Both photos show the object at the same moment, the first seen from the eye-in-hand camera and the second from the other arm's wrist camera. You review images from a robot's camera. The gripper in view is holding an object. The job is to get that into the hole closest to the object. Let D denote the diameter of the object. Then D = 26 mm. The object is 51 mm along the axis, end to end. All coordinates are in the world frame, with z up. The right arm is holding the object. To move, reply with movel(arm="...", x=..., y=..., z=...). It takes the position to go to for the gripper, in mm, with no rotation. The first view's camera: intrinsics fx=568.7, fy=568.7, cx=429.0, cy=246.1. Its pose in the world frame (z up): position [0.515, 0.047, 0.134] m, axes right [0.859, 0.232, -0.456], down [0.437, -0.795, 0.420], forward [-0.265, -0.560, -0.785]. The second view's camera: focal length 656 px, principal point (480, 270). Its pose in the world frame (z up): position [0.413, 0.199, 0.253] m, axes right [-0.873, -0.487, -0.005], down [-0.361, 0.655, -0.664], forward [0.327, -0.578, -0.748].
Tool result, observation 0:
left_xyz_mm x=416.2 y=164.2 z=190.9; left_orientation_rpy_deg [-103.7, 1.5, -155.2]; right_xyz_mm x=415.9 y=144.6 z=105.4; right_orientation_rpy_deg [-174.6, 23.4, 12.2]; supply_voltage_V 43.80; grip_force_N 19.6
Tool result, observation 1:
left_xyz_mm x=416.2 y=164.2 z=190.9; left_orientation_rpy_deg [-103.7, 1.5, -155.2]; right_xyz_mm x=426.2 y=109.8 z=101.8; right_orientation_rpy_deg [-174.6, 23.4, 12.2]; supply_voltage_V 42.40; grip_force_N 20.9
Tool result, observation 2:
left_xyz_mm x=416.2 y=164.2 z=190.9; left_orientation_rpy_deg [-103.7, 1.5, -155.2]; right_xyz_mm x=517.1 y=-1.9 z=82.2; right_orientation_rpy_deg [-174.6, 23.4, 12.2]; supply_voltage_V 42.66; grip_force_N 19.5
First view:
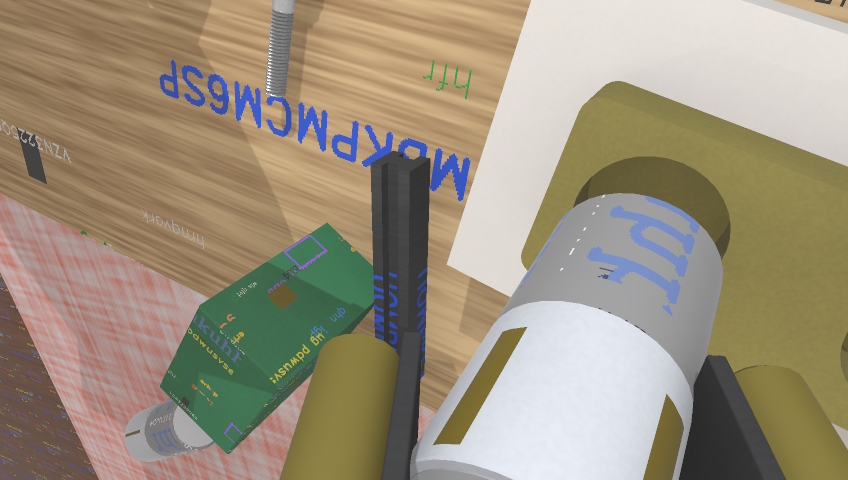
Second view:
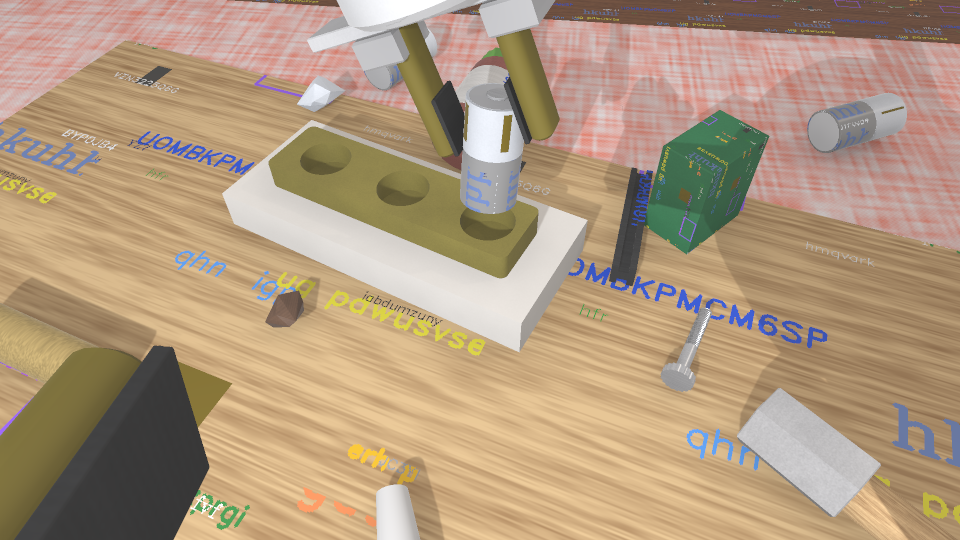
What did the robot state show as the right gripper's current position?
x=517.1 y=-1.9 z=82.2

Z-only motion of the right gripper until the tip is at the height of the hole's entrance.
movel(arm="right", x=517.1, y=-1.9, z=67.9)

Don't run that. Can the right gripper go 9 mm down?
movel(arm="right", x=517.1, y=-1.9, z=73.2)
